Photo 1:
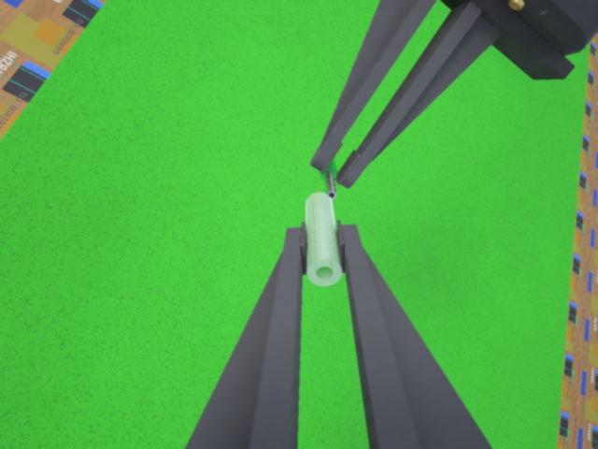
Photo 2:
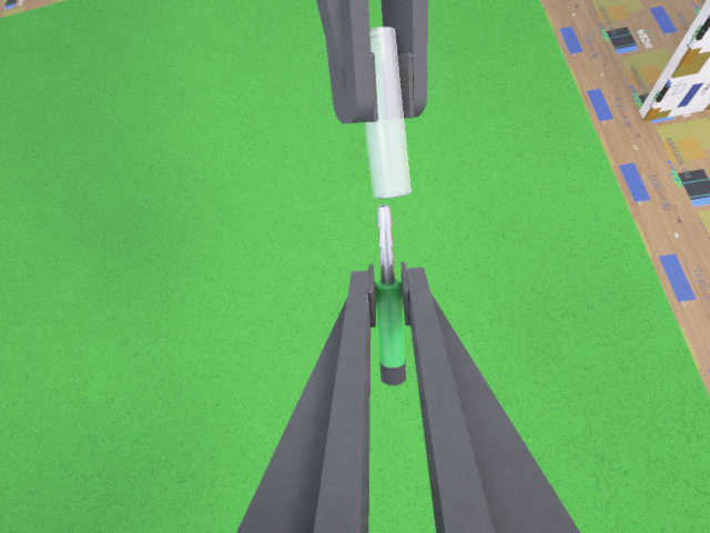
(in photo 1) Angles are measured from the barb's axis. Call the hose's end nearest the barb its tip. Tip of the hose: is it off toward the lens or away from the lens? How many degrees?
Toward the lens, 4.8°
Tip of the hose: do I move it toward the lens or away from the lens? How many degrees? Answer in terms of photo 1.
Away from the lens, 4.8°
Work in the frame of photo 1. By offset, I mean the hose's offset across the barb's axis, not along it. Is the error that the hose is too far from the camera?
Yes
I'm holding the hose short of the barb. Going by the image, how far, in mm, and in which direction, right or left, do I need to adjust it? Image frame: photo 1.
5.1 mm, right
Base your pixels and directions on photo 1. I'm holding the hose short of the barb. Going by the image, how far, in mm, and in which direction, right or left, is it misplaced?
5.1 mm, left
